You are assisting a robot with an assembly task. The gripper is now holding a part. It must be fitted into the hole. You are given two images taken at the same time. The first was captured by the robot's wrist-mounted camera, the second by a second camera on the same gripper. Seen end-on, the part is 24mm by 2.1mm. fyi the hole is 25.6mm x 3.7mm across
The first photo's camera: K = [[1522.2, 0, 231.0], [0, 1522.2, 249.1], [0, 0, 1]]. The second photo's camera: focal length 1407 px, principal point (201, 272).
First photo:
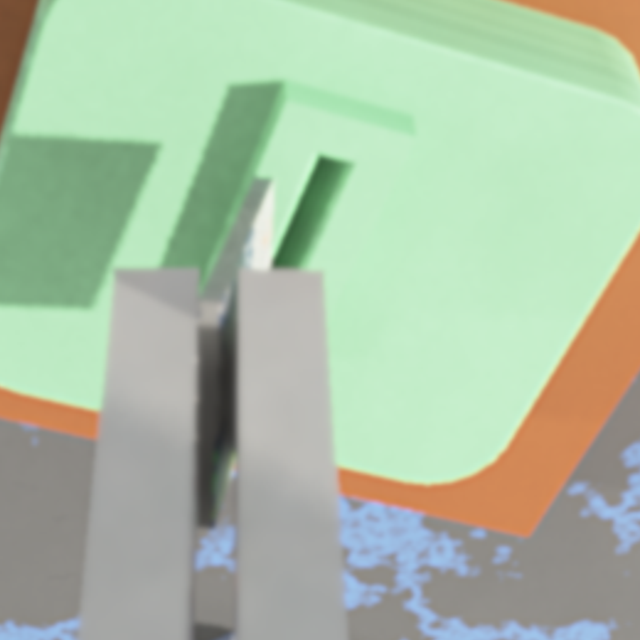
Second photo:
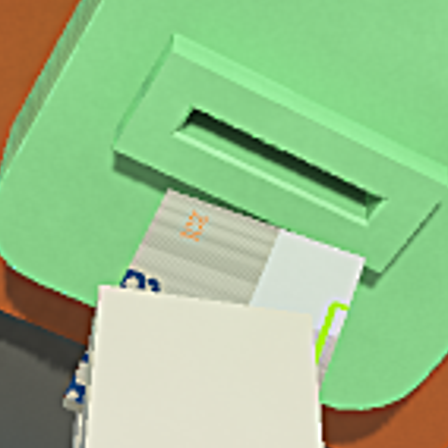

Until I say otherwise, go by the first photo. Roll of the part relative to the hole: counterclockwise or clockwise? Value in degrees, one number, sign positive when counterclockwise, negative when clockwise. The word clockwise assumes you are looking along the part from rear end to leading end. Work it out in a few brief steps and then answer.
Across its leading end, its midline runs from (251, 276) to (269, 278)
Matched to the hole, that would run from (251, 274) to (269, 281)
So it's rolled about 18° counterclockwise
=> +18
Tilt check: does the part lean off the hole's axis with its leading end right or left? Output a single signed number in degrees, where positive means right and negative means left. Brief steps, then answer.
Leading end at (260, 277)
30 mm back along its center line: (210, 409)
If it were straight, that would be at (268, 474)
The difference has a component of 53.1 px left
At about 10.61 px/mm, that's 53.1 / 10.61 = 5.0 mm
Its rear end leans asin(5.0 / 30) = 10° that way, so its leading end points right
=> +10
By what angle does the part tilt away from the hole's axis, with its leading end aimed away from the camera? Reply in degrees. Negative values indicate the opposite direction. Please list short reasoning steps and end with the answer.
Leading end at (260, 277)
30 mm back along its center line: (210, 409)
If it were straight, that would be at (268, 474)
The difference has a component of 57.6 px closer to the camera
At about 7.59 px/mm, that's 57.6 / 7.59 = 7.6 mm
Its rear end leans asin(7.6 / 30) = 15° that way, so its leading end points farther from the camera
=> +15
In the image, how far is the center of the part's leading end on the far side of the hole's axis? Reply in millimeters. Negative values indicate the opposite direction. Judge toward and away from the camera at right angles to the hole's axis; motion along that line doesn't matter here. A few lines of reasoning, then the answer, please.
The first photo: leading end at (260, 277), hole at (294, 248)
The second photo: leading end at (265, 228), hole at (282, 168)
Let g be the gap along the axis, d the offset away from the first photo's camera, and s the offset to the right in the first photo
s ≈ -4.0 mm
In the first photo it looks 3.0 mm out along the axis: 0.61 g + 0.79 d + 0.01 s = 3.0
In the second photo it looks -1.9 mm across the axis (right is positive): 0.99 d + 0.14 s = -1.9
Solving: g = 6.7 mm, d = -1.4 mm
=> -1.4
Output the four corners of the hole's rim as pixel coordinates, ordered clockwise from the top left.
(318, 156), (349, 164), (272, 332), (243, 325)
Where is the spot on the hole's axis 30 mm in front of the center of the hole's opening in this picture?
(307, 432)
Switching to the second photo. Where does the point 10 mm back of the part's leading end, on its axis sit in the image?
(239, 289)
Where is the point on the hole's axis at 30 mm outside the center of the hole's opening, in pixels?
(281, 337)
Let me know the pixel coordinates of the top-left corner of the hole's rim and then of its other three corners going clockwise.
(193, 110), (383, 201), (366, 223), (178, 134)
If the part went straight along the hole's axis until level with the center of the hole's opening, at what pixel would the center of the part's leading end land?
(265, 194)
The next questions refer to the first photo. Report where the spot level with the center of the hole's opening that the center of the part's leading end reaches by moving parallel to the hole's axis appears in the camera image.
(258, 240)
